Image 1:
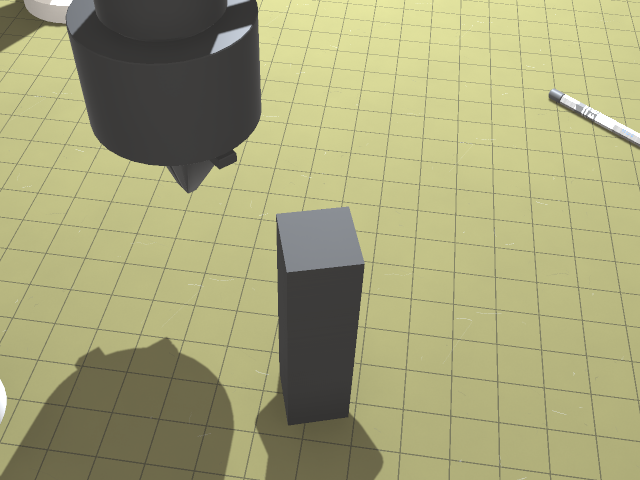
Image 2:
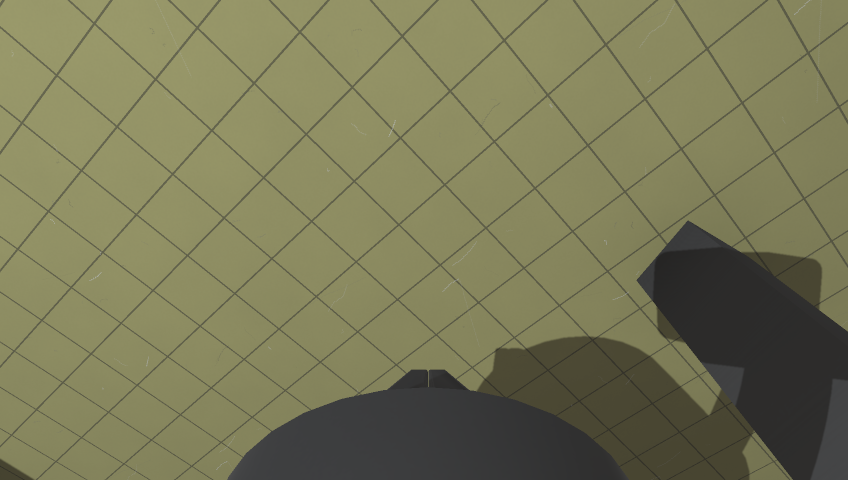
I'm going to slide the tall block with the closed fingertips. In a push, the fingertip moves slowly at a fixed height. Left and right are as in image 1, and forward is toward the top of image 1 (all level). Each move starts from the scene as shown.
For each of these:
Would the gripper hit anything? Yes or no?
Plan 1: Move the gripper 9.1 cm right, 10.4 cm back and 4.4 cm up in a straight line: Yes
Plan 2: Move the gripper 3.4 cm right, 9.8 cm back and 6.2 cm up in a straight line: No
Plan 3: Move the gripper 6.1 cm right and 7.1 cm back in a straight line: Yes
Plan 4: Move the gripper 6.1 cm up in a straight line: No
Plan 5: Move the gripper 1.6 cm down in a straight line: No
